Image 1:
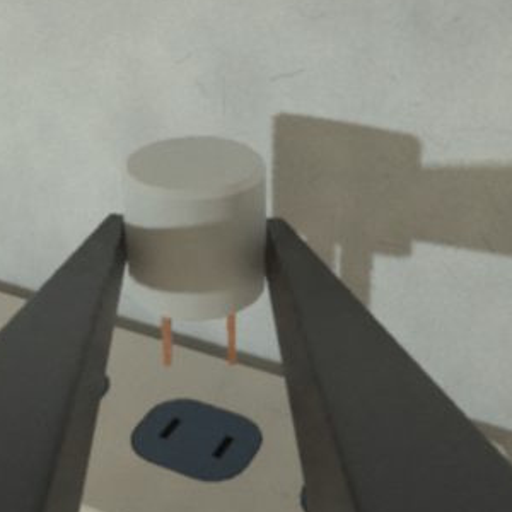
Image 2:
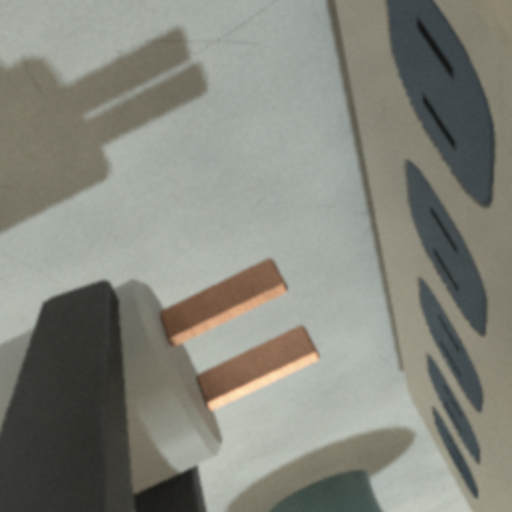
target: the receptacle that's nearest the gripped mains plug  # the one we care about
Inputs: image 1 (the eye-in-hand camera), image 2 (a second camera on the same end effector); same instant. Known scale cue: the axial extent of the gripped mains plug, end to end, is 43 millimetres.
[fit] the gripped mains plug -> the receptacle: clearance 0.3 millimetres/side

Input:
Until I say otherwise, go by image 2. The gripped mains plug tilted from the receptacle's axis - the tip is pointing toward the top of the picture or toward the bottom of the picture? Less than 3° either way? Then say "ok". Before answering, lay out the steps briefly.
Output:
Tip at [296, 308]
20 mm back along its center line: [162, 372]
If it were straight, that would be at [162, 372]
The difference has a component of 0.0 px toward the top of the picture
At about 7.43 px/mm, that's 0.0 / 7.43 = 0.0 mm
Its rear end leans asin(0.0 / 20) = 0° that way
Answer: ok
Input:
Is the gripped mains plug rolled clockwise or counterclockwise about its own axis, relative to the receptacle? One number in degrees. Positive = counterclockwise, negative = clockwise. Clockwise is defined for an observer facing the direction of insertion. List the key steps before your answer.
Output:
Across its tip, its midline runs from [278, 269] to [314, 344]
Matched to the receptacle, that would run from [288, 288] to [304, 326]
So it's rolled about 28° counterclockwise
Answer: +28
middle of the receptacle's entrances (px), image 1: [196, 437]
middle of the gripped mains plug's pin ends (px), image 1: [200, 357]
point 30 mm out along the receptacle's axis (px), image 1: [191, 319]
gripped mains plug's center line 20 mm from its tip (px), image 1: [196, 272]
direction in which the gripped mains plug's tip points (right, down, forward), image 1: [0.04, 0.88, 0.48]
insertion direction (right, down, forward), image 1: [0.04, 0.88, 0.48]
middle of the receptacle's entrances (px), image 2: [444, 250]
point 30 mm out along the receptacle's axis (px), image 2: [237, 350]
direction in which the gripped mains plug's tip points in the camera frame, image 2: [0.89, -0.44, -0.13]
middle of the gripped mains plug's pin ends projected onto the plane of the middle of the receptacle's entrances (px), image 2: [439, 239]
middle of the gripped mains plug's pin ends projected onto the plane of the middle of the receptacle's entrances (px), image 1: [203, 434]
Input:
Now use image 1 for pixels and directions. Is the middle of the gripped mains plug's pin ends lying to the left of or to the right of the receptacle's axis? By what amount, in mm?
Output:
right, 1.5 mm
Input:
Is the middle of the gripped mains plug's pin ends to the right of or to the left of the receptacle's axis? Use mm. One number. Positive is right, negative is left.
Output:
+1.5
